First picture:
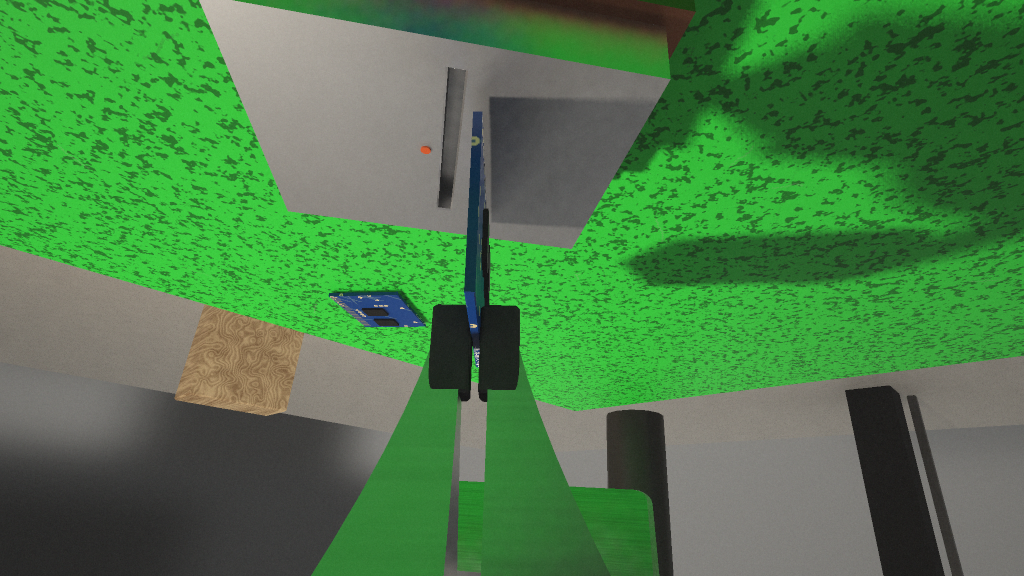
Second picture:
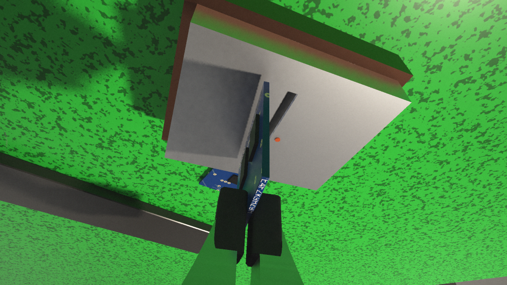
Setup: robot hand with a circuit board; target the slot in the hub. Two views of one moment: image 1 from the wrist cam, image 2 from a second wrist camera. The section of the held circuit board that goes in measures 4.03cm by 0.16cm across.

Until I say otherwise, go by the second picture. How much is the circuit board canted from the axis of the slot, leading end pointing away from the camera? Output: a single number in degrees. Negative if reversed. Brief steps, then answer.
Leading end at (251, 130)
20 mm back along its center line: (248, 178)
If it were straight, that would be at (251, 178)
The difference has a component of 0.7 px toward the camera
At about 1.93 px/mm, that's 0.7 / 1.93 = 0.4 mm
Its back end leans asin(0.4 / 20) = 1° that way, so its leading end points away from the camera
Answer: +1
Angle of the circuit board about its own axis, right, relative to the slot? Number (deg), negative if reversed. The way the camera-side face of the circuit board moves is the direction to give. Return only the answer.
-8
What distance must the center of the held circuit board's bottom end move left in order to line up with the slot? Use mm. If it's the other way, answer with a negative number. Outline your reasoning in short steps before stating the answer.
Leading end at (251, 130), slot at (266, 136)
Gap along the axis ≈ 3.0 mm
Pushed straight in, it lands at (251, 124)
Its miss has a component of 14.1 px left
Scale that way ≈ 2.77 px/mm
Offset = 14.1 / 2.77 = 5.1 mm
Answer: -5.1
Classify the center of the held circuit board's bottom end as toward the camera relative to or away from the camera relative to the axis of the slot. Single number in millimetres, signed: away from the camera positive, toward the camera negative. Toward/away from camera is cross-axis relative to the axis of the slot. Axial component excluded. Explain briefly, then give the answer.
The second picture: leading end at (251, 130), slot at (266, 136)
The first picture: leading end at (481, 182), slot at (449, 152)
Let g be the gap along the axis, d the offset away from the second picture's camera, and s the offset to the right in the second picture
s ≈ -5.1 mm
In the second picture it looks -2.4 mm out along the axis: 0.73 g + 0.69 d + 0.03 s = -2.4
In the first picture it looks 4.7 mm out along the axis: 0.78 g - 0.57 d + 0.26 s = 4.7
Solving: g = 3.0 mm, d = -6.4 mm
Answer: -6.4
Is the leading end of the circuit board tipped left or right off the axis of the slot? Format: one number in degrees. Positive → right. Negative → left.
+2
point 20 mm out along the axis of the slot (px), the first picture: (437, 240)
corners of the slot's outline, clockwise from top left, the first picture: (447, 68), (465, 71), (450, 210), (437, 208)
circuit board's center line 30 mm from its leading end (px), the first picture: (476, 319)
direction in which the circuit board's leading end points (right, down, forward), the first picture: [0.01, -0.92, 0.40]
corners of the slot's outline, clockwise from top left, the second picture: (288, 92), (296, 94), (250, 168), (243, 166)
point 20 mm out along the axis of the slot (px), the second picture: (268, 181)
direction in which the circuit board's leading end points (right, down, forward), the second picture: [0.05, -0.74, 0.67]
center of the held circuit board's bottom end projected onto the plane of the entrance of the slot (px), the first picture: (482, 170)
